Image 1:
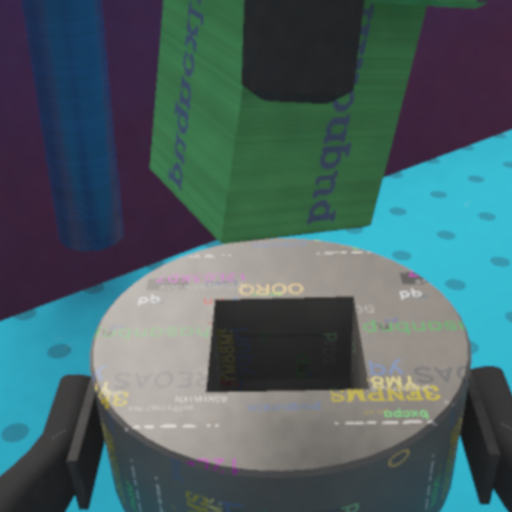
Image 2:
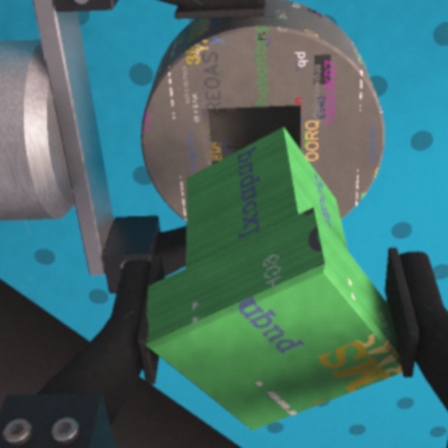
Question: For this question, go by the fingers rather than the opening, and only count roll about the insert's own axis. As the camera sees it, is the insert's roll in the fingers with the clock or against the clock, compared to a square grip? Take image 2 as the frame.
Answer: against the clock
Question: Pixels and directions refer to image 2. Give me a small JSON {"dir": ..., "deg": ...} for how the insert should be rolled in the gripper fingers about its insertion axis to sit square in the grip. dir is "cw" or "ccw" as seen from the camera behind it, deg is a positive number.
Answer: {"dir": "cw", "deg": 28.7}
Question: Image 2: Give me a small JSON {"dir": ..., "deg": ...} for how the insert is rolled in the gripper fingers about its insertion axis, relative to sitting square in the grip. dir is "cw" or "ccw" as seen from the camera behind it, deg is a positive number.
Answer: {"dir": "ccw", "deg": 28.7}
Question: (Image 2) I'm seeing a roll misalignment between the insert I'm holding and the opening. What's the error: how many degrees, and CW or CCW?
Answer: 29.1° CCW
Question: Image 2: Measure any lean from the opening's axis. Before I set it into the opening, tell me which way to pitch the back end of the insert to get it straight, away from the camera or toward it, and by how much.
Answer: Toward the camera by 10.4°
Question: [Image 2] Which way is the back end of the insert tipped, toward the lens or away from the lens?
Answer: Away from the lens
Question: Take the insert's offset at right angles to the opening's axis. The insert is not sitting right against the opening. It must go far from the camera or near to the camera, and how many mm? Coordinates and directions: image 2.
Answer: Far from the camera, by 4.7 mm.
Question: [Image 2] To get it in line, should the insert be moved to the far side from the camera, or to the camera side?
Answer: To the far side from the camera, 4.7 mm.
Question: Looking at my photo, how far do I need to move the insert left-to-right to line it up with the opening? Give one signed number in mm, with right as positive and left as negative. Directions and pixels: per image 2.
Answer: -2.6 mm
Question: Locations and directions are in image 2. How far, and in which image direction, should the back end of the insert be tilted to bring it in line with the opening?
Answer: 3.6° to the left
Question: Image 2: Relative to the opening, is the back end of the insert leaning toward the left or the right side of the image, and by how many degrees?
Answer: Toward the right side, 3.6 degrees
